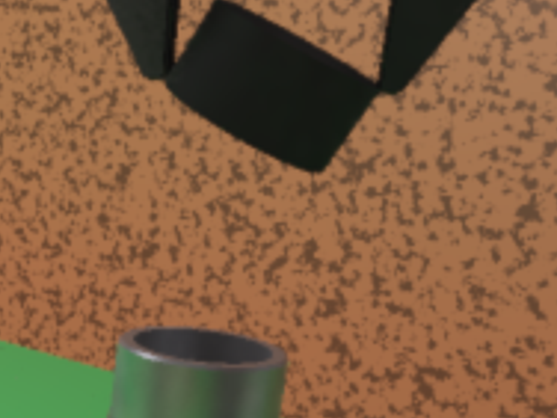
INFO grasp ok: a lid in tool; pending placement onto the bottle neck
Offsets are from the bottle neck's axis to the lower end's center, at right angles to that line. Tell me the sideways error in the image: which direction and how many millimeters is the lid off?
Right, 2 mm

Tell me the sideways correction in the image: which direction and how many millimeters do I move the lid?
Left, 2 mm

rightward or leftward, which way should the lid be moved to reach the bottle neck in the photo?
leftward

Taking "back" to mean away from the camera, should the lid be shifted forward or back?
forward

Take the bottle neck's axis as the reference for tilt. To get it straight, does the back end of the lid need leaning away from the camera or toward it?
Away from the camera

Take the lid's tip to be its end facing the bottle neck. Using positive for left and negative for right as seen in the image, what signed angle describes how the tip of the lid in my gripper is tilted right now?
25°

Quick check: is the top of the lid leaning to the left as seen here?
No.

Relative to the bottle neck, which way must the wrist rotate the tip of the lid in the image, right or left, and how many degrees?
Right, 25 degrees
